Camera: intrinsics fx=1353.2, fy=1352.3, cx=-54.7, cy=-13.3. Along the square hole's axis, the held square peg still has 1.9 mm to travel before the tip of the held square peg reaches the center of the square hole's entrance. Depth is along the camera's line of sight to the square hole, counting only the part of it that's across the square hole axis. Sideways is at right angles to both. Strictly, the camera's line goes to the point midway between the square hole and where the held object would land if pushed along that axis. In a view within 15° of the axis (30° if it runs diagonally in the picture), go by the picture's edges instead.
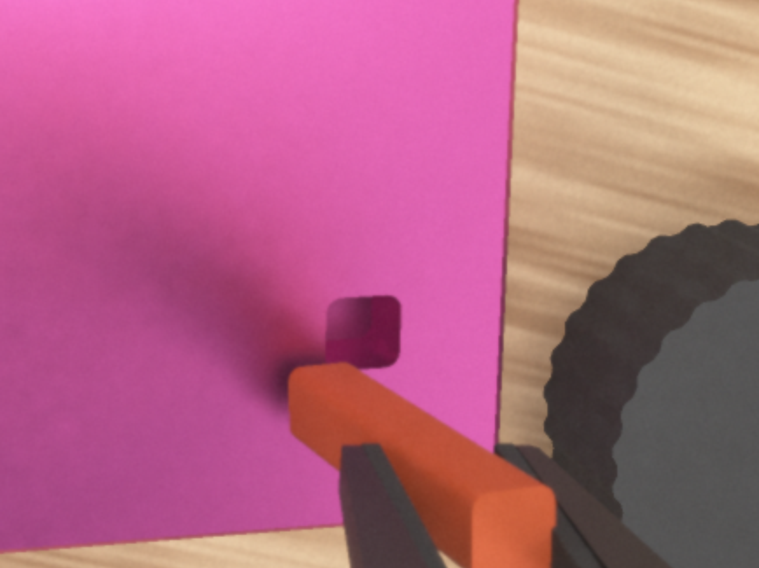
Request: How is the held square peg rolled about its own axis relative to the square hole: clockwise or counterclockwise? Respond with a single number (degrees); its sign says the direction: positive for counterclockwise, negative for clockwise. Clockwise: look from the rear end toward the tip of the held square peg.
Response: -1

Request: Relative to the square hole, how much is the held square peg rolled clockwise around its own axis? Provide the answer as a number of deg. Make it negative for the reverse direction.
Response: 1

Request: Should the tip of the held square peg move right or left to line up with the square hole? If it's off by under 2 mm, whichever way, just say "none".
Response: right

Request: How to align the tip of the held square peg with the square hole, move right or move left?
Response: right

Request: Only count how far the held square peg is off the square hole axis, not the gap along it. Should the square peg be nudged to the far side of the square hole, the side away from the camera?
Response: No

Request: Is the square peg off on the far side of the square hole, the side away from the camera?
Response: Yes

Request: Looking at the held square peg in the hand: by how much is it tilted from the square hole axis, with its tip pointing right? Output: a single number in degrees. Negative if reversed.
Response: -10

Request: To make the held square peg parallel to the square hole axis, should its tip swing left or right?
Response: right

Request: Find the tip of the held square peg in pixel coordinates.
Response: (322, 400)

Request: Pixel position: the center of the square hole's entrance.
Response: (363, 333)

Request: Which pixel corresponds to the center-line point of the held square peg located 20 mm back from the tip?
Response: (424, 472)

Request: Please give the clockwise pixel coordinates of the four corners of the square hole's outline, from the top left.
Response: (326, 298), (402, 293), (399, 367), (324, 372)

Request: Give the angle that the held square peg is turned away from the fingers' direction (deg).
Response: 17

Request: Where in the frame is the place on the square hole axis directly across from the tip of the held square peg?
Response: (370, 340)

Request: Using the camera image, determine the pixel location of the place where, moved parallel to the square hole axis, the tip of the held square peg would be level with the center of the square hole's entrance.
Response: (316, 392)

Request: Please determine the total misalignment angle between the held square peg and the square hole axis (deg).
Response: 10
